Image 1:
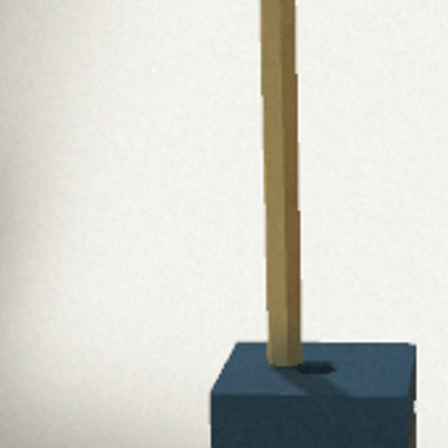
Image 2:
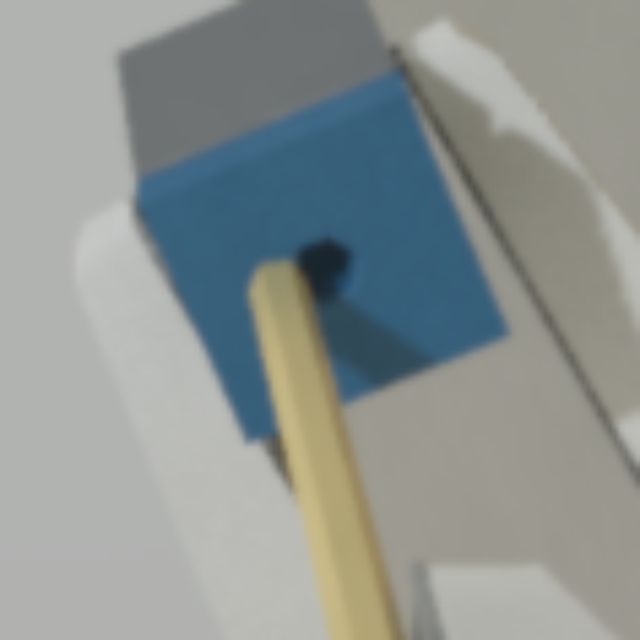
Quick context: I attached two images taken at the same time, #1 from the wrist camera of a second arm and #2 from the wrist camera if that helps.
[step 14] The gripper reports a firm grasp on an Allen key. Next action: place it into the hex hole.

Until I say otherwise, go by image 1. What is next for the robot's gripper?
Turn the Allen key 15 degrees counterclockwise, as seen from its tail end. Move the Allen key 3 mm right and 1 mm to the near side. Then slide it straight in.
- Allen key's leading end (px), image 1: [285, 363]
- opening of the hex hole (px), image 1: [317, 367]
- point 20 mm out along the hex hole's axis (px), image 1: [313, 127]
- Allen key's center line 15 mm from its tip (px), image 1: [281, 185]
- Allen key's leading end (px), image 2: [277, 285]
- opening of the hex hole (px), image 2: [326, 271]
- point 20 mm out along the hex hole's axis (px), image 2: [365, 399]
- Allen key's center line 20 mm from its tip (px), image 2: [310, 415]
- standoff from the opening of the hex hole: 0 mm
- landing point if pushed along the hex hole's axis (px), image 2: [277, 284]
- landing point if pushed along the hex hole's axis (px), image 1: [285, 365]
